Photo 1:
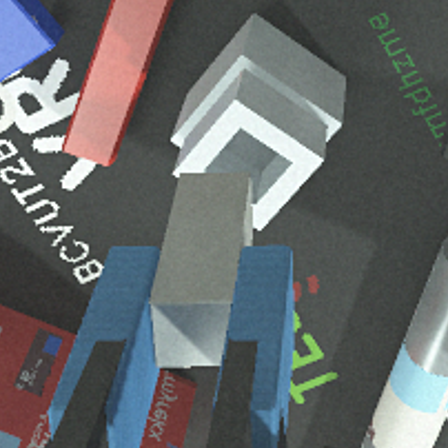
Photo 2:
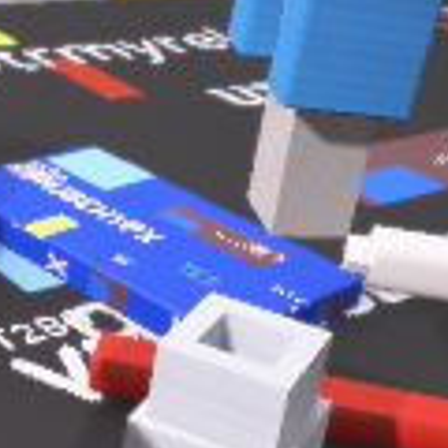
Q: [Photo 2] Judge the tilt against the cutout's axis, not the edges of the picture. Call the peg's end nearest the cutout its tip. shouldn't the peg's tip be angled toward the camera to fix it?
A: yes
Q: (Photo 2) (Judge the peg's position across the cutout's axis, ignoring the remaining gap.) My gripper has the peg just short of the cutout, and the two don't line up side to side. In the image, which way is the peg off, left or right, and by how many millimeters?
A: Right, 4 mm
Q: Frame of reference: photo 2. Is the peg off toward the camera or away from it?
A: away
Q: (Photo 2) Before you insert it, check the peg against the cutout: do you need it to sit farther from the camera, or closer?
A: Closer
